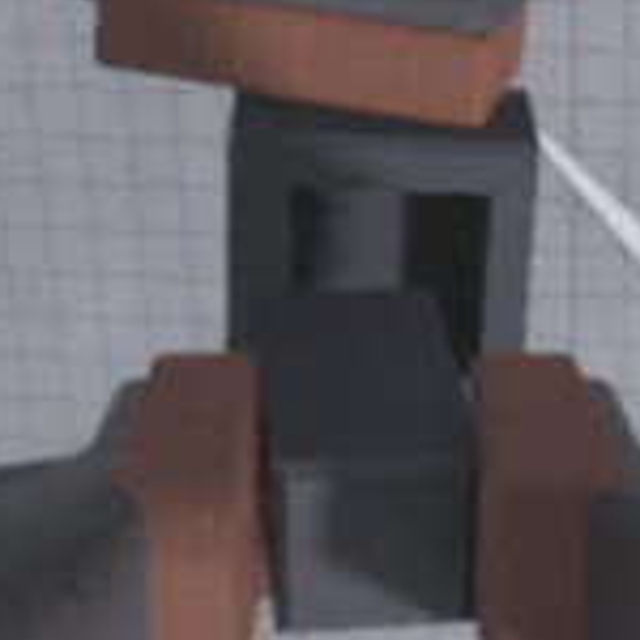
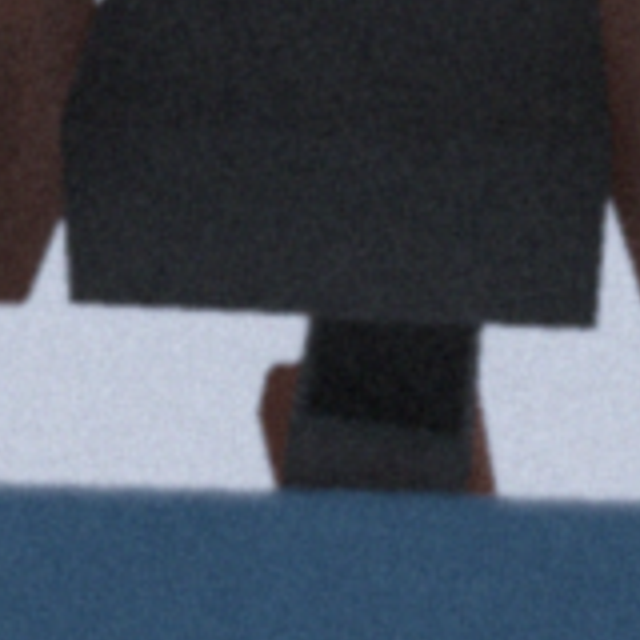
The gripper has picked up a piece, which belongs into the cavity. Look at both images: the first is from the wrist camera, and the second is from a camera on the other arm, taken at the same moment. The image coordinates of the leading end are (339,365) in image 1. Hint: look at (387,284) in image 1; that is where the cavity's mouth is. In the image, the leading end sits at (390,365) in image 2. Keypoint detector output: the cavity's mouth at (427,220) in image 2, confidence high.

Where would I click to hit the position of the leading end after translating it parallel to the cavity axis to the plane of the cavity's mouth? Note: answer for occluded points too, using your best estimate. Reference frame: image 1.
(340,310)
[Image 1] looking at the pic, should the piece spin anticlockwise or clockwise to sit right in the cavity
clockwise
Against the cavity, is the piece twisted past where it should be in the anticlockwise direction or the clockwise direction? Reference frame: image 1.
anticlockwise
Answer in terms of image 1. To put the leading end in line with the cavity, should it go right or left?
Right
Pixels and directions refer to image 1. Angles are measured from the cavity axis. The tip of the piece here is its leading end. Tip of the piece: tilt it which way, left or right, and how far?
6.2° to the right
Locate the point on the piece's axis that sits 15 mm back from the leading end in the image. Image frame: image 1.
(360,466)
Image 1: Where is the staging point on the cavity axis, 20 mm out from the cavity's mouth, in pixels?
(390,384)
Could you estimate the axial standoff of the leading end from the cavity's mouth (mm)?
11.3
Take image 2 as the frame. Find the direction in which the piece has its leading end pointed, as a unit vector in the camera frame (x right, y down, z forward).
[0.10, -0.82, -0.57]
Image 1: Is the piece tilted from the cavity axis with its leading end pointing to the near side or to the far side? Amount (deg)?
5.8 degrees to the near side
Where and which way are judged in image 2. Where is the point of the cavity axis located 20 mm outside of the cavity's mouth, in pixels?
(419,421)
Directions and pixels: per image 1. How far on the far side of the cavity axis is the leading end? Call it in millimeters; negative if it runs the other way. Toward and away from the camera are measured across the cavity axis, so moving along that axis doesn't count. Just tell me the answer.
2.2
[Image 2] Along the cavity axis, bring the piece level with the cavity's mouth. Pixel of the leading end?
(393,247)
